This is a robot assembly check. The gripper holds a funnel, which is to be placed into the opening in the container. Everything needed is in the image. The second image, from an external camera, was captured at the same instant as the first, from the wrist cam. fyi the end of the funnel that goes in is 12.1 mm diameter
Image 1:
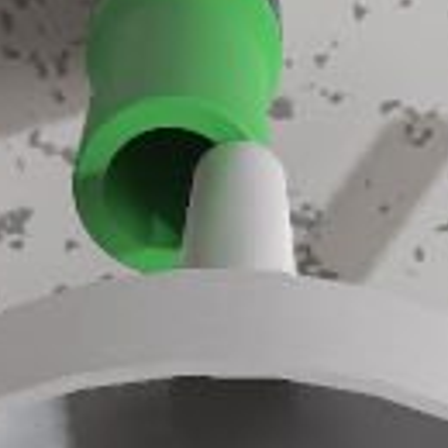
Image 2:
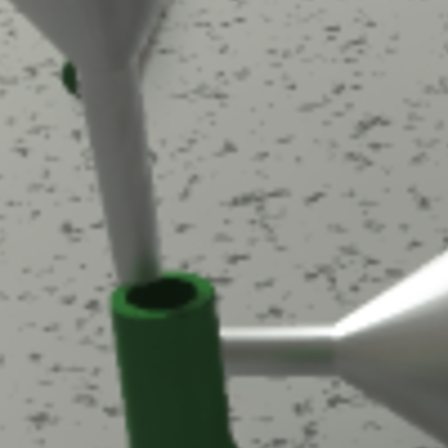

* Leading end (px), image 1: [239, 183]
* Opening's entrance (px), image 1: [171, 190]
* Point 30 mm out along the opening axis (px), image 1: [158, 328]
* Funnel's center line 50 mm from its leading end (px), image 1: [231, 432]
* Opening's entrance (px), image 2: [162, 294]
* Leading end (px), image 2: [140, 273]
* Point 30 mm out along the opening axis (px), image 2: [144, 154]
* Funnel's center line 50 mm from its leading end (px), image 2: [102, 40]
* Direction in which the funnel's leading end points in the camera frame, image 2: [0.05, 0.84, 0.54]
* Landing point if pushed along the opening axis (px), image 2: [141, 282]
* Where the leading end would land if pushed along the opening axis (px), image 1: [239, 176]

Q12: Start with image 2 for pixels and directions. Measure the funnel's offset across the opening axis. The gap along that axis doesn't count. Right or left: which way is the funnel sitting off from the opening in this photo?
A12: left

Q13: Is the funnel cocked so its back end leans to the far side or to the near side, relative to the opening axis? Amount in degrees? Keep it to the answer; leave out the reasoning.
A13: Near side, 1°

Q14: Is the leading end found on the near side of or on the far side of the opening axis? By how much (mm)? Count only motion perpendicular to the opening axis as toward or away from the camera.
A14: Far side, 6.3 mm

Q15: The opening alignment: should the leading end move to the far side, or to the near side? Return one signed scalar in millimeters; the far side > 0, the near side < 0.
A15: -6.3
